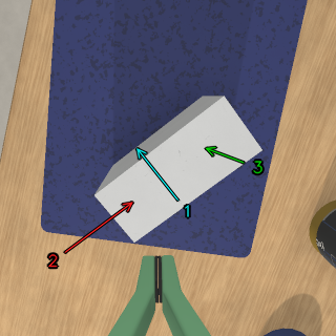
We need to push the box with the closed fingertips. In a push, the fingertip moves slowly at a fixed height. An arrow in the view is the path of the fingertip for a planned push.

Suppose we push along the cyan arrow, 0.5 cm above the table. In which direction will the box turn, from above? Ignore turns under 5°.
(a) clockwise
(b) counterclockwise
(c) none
a

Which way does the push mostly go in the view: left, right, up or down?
up

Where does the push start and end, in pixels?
From (177, 200) to (137, 149)
